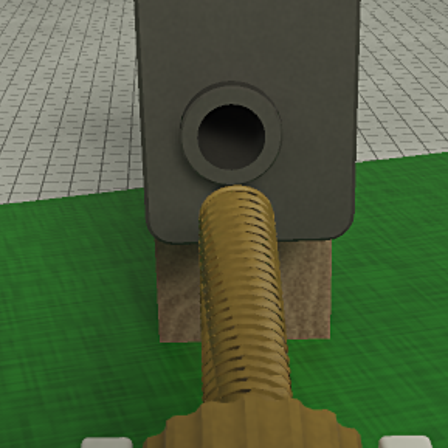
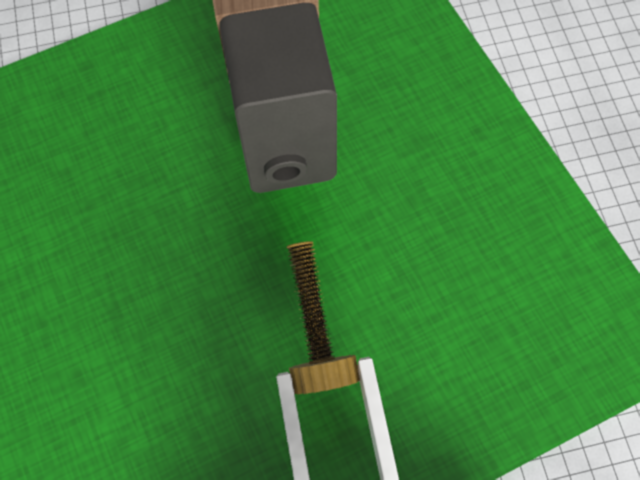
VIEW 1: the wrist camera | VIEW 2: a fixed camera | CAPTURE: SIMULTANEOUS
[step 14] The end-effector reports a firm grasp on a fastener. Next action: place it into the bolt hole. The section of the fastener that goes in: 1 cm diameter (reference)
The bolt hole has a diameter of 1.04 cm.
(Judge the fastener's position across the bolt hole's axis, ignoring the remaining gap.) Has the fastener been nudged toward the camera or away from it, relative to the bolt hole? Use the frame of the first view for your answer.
Away from it
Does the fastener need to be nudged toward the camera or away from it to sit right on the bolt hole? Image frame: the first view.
Toward it
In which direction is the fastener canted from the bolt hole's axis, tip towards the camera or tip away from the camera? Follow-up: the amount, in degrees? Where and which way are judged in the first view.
towards, 18°
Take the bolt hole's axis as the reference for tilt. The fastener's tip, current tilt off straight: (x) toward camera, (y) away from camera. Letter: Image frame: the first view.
x
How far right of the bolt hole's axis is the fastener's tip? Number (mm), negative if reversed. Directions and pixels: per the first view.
-0.3
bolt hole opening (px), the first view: (231, 137)
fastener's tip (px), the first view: (236, 213)
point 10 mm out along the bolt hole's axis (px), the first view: (233, 157)
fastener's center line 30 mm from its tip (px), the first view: (246, 384)
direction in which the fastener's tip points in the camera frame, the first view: [0.00, -0.67, 0.74]
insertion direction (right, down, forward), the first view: [0.02, -0.40, 0.91]
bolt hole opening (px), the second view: (286, 173)
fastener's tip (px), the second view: (299, 243)
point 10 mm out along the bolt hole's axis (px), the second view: (291, 197)
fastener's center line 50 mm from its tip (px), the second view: (326, 383)
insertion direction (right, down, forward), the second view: [-0.19, -0.90, 0.39]
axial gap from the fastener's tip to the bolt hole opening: 27.6 mm
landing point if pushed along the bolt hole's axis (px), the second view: (286, 176)
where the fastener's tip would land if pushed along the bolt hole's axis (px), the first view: (230, 151)
